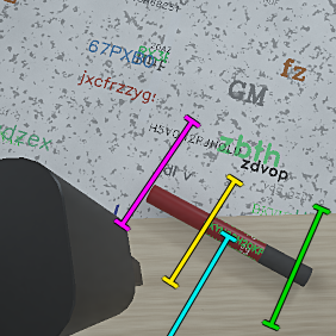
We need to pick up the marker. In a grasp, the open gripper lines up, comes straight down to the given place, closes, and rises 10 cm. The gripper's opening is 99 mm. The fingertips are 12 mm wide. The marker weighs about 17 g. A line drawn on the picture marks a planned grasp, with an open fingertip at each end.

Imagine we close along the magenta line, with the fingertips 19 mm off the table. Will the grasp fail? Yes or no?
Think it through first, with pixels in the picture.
Open fingertips: (121, 224) and (192, 121)
Way in: clear.
Between the pads: nothing. They close 3 mm short of it.
Answer: Yes
